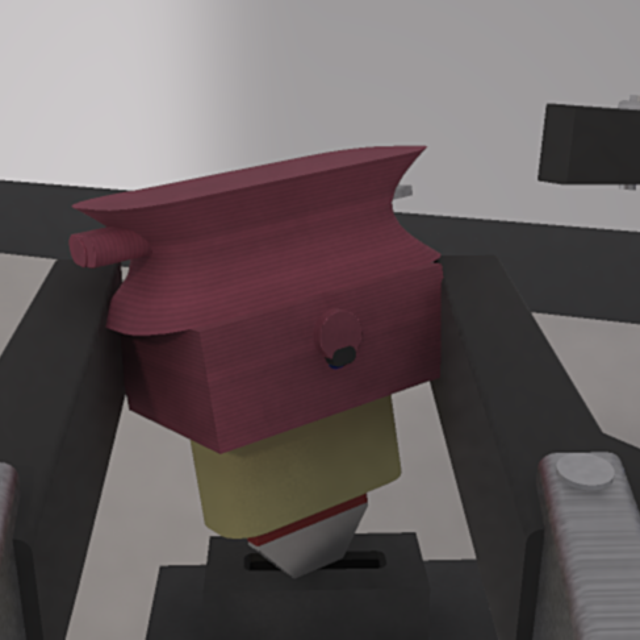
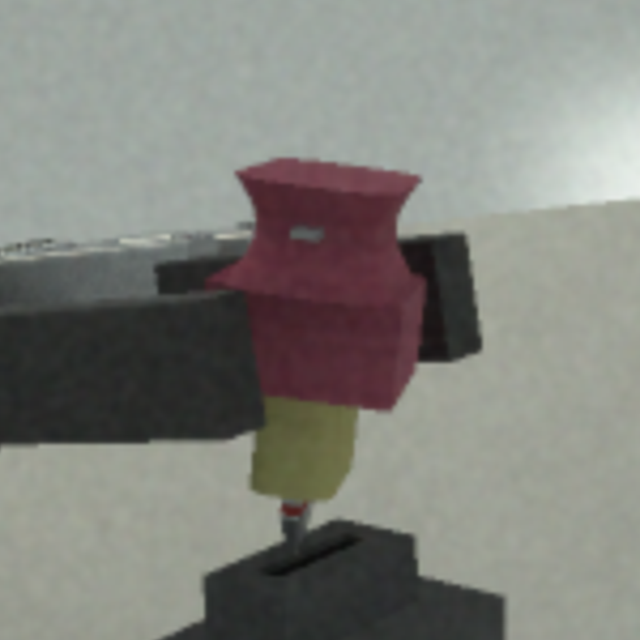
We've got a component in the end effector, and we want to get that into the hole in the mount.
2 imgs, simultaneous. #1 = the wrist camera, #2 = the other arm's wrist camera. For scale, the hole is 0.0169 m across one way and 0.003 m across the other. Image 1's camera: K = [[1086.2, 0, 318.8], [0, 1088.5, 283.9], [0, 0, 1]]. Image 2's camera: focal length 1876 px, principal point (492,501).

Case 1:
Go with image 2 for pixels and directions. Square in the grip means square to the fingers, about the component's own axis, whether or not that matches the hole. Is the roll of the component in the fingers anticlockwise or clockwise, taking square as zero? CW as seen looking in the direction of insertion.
anticlockwise
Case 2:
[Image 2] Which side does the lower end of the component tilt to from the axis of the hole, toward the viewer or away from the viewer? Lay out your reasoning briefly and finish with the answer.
If it were straight, the component would be seen about 71° from end-on
It's seen about 74° from end-on
Its upper end leans 74 - 71 = 3° away from the viewer, so its lower end points toward the viewer
Final answer: toward
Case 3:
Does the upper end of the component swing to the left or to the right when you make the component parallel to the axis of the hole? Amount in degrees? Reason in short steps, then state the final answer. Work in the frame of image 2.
Lower end at (295,545)
50 mm back along its center line: (334,176)
If it were straight, that would be at (277,176)
The difference has a component of 57.2 px to the right
At about 7.8 px/mm, that's 57.2 / 7.8 = 7.3 mm
Its upper end leans asin(7.3 / 50) = 8° that way, so its lower end points to the left
Final answer: 8° left
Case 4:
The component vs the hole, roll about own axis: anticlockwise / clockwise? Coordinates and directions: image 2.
anticlockwise
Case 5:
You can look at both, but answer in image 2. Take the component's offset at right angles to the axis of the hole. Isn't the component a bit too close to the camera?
No
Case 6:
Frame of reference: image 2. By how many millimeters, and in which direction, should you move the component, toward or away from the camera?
1.9 mm toward the camera
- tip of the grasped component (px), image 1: (316,566)
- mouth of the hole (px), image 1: (315,560)
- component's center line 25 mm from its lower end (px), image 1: (287,378)
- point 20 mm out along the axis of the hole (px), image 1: (314,416)
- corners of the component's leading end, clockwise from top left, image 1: (288,575), (338,554), (343,557), (293,579)
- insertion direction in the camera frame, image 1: [0.00, 0.96, 0.27]
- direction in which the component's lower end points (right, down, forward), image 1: [0.14, 0.97, 0.20]
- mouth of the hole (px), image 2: (312,554)
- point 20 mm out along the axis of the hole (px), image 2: (306,412)
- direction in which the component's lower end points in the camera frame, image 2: [-0.13, 0.96, 0.24]
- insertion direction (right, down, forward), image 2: [0.01, 0.95, 0.31]
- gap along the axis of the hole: 0.8 mm
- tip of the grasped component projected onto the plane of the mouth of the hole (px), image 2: (295,551)
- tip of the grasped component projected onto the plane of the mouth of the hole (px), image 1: (316,572)
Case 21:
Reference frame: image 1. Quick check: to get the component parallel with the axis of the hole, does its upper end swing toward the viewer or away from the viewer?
toward
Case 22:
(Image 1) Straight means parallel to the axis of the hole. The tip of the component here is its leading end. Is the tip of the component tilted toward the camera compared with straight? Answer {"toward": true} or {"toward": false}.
{"toward": true}
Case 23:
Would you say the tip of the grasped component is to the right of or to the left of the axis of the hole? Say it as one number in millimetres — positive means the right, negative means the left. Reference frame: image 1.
+0.2
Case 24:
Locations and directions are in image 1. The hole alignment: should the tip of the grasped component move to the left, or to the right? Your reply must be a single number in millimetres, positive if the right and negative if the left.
-0.2
